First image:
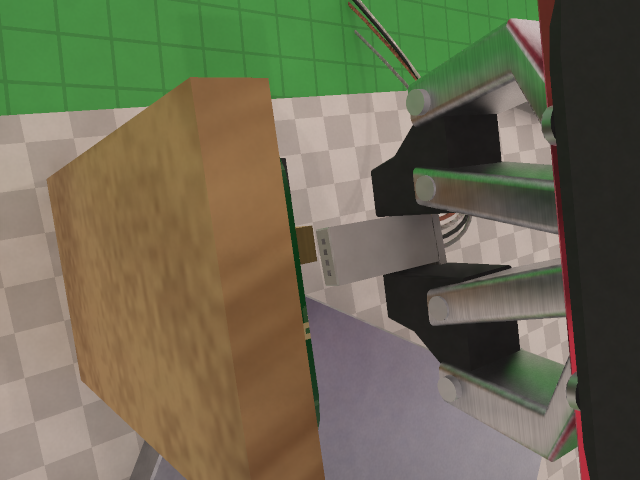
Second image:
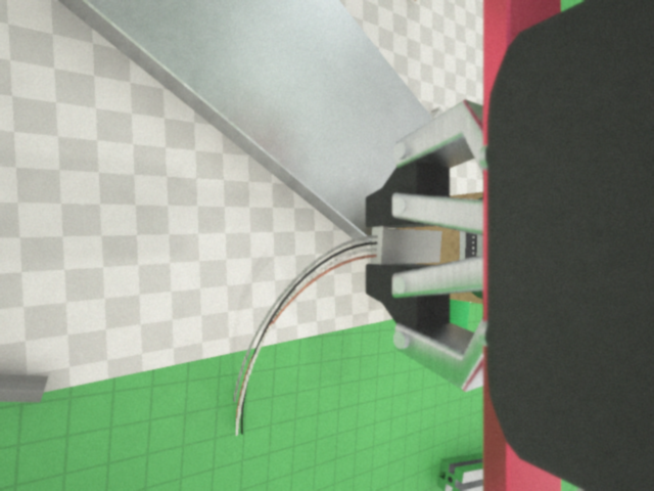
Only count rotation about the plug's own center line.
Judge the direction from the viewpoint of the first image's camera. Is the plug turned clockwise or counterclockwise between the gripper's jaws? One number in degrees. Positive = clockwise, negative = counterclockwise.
-5
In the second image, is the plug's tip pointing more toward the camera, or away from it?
away
